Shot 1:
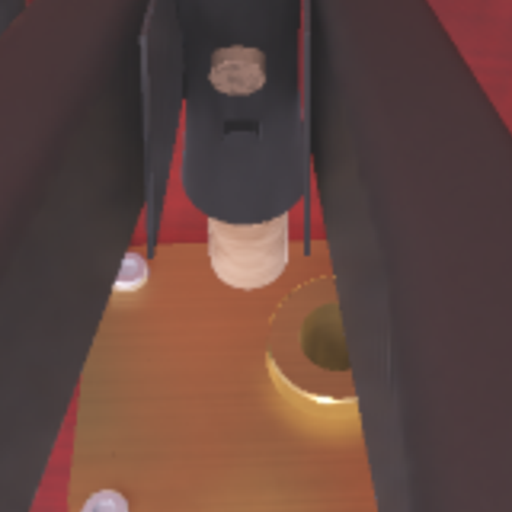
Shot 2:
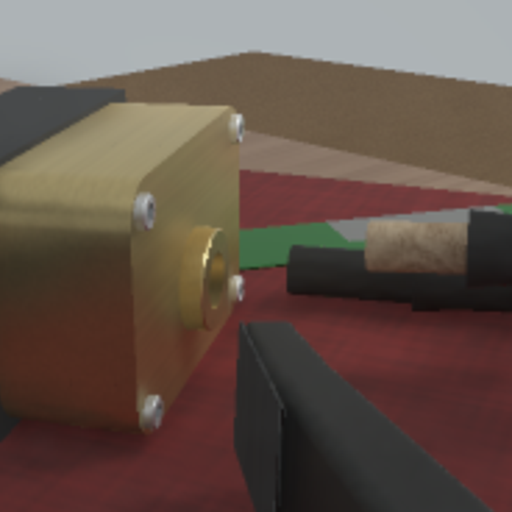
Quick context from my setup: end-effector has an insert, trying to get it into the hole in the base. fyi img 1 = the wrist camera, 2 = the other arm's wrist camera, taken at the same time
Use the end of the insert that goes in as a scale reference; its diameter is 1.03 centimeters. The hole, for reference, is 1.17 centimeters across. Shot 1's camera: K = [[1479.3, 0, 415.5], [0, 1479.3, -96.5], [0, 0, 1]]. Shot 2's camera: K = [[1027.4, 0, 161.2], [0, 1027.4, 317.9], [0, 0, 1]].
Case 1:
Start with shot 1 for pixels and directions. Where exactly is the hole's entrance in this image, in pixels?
(338, 335)

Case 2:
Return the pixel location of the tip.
(249, 256)

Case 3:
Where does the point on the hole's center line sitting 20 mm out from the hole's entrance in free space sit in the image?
(341, 258)

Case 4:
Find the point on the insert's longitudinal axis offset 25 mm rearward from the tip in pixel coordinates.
(245, 145)

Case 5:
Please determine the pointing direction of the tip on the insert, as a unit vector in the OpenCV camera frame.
[-0.06, 0.71, 0.71]

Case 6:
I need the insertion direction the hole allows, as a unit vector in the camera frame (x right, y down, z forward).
[-0.05, 0.74, 0.67]

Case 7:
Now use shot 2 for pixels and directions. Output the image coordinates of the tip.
(368, 246)

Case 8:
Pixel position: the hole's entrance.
(216, 280)

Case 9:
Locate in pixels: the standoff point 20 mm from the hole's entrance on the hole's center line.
(312, 288)

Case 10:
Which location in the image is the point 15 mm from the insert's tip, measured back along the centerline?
(443, 248)

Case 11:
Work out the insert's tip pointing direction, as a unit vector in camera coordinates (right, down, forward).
[-0.95, -0.05, 0.32]

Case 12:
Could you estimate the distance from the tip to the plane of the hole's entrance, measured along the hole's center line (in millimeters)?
29

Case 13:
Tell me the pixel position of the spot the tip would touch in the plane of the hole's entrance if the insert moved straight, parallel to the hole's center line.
(231, 236)

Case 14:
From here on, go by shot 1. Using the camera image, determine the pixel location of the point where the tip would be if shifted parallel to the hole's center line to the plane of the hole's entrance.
(254, 371)

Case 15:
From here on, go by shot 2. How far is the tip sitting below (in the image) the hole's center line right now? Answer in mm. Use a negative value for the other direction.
-9

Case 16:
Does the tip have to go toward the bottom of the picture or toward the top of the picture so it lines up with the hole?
down

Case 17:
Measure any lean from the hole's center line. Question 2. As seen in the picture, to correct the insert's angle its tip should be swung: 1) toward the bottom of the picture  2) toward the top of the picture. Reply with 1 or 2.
2

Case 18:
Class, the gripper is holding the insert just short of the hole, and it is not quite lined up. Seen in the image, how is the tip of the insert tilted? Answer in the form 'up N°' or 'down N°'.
down 3°

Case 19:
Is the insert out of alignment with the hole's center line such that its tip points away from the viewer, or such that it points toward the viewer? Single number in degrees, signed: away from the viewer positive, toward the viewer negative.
1

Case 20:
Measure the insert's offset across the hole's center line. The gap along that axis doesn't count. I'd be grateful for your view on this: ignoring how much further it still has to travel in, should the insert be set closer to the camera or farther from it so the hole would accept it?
closer

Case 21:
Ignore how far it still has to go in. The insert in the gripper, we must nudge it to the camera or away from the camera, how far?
To the camera, 10 mm.
